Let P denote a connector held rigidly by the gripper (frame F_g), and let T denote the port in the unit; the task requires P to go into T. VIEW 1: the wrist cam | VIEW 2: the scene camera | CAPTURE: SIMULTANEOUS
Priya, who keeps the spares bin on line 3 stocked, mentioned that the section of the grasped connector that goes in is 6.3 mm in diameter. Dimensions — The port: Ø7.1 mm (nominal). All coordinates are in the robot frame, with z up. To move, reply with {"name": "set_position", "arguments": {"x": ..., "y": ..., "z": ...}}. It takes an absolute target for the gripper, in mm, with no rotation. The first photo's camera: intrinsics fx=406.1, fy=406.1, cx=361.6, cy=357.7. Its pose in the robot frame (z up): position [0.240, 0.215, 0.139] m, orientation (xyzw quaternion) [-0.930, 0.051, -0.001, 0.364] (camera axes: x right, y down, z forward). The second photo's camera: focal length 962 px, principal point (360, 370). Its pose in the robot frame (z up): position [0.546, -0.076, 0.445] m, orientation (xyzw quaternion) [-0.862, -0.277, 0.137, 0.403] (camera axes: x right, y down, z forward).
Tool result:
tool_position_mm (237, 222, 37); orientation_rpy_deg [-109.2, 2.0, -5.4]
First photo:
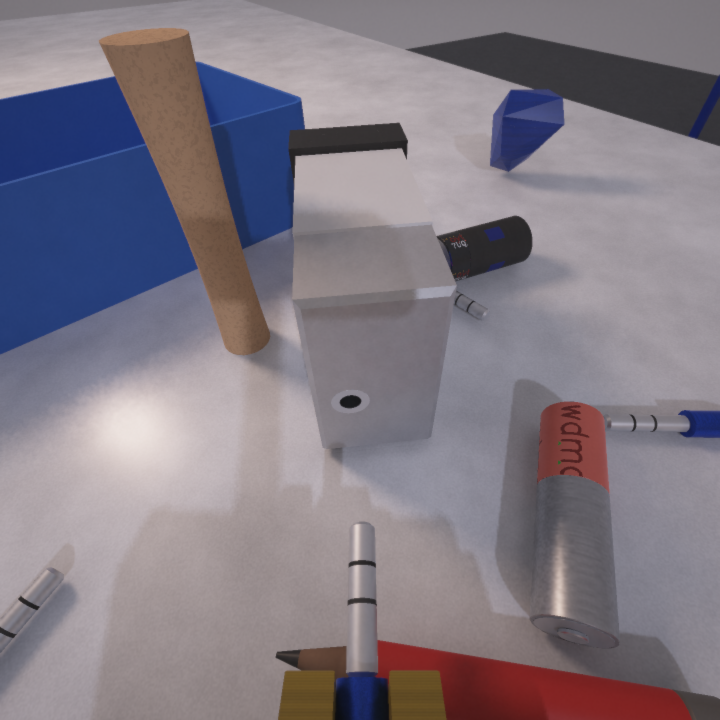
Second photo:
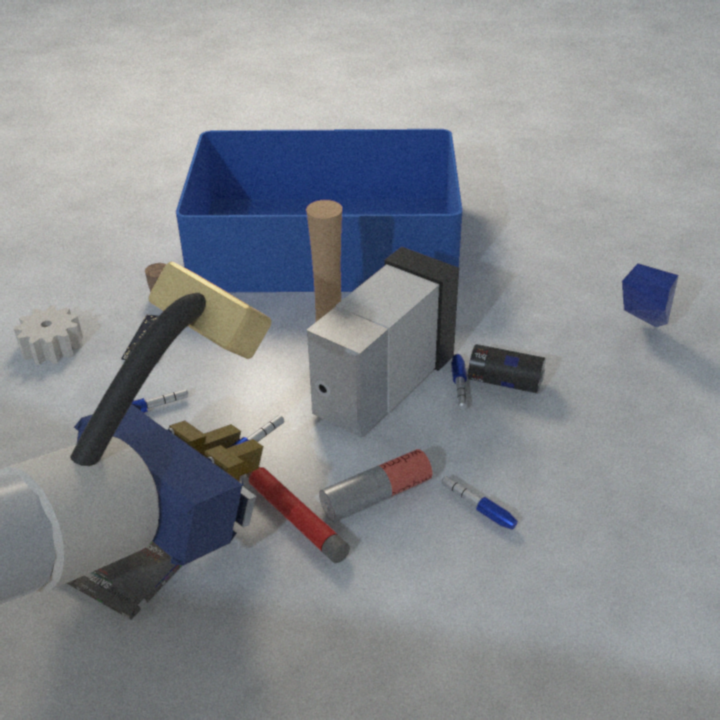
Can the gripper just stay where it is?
{"name": "set_position", "arguments": {"x": 237, "y": 222, "z": 37}}
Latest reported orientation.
[-109.2, 2.0, -5.4]
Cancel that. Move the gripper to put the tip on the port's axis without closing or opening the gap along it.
{"name": "set_position", "arguments": {"x": 237, "y": 222, "z": 32}}
